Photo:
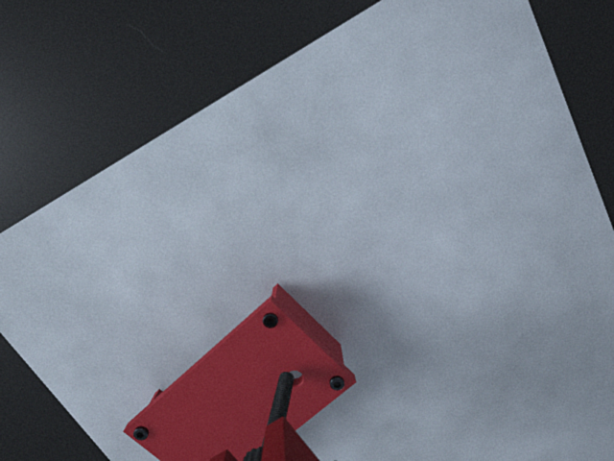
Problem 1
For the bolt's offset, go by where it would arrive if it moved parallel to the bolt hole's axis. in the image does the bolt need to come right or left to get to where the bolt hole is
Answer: right
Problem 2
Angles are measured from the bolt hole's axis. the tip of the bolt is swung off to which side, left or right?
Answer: right
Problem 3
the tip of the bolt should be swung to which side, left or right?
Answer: left
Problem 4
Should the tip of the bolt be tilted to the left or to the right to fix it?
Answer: The tip should be tilted to the left.
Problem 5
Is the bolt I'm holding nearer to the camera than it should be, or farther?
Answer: It's nearer than it should be.
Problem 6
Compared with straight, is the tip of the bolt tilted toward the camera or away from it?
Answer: The tip is tilted 6° toward the camera.
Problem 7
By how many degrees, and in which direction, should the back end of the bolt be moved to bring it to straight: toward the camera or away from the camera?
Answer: 6°, toward the camera
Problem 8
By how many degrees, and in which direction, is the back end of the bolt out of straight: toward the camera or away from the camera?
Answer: 6°, away from the camera
